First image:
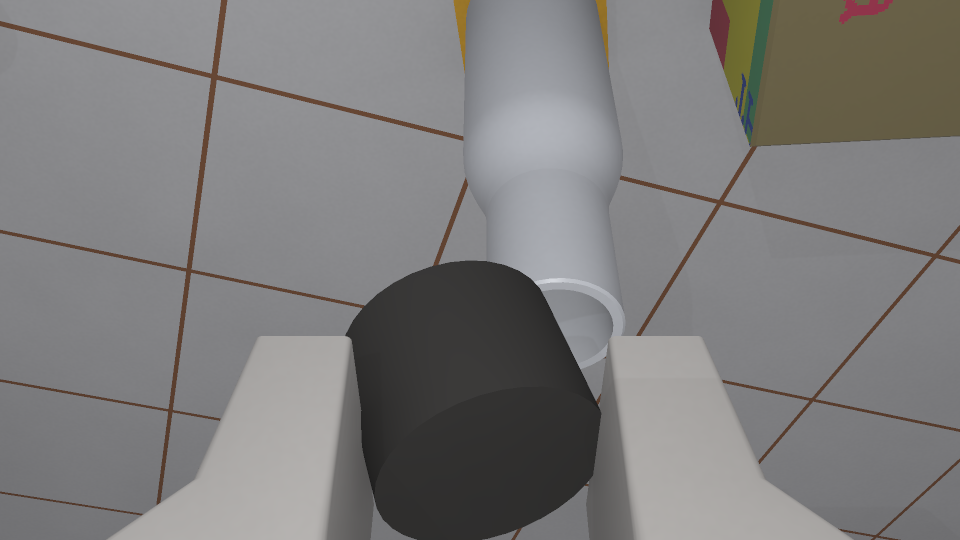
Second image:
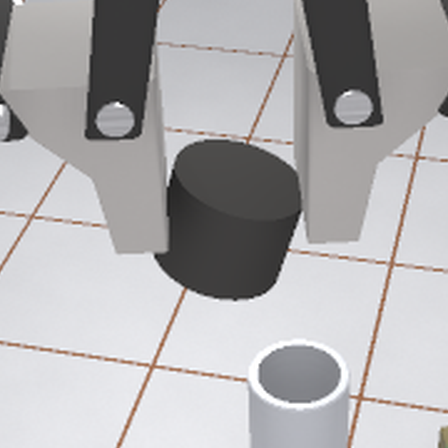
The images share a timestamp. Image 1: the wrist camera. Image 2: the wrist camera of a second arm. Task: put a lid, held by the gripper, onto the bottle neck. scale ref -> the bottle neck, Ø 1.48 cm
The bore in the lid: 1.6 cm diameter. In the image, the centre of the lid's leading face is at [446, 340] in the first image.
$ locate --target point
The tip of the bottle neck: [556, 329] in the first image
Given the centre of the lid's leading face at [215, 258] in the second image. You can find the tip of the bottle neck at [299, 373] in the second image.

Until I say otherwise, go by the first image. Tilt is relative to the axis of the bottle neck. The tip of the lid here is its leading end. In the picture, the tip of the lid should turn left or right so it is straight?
right
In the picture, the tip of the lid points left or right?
left
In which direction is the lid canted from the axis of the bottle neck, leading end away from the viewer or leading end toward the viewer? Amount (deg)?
0°
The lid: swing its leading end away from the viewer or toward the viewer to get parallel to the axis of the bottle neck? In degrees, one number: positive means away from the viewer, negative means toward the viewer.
0
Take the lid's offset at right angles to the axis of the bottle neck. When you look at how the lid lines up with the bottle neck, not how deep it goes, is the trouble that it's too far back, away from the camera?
No
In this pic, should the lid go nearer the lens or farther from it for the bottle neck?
Farther
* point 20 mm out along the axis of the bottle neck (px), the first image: [569, 490]
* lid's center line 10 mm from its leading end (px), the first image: [478, 426]
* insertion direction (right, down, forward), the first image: [0.00, -0.69, 0.73]
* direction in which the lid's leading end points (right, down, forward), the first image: [-0.28, -0.65, 0.71]
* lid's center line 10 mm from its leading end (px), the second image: [232, 203]
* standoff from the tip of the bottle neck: 12.4 mm
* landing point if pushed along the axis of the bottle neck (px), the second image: [218, 322]
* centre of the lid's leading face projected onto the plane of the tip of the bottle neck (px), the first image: [449, 246]
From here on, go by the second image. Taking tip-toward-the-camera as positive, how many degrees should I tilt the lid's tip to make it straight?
-2 degrees
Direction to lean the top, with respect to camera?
Toward the camera.
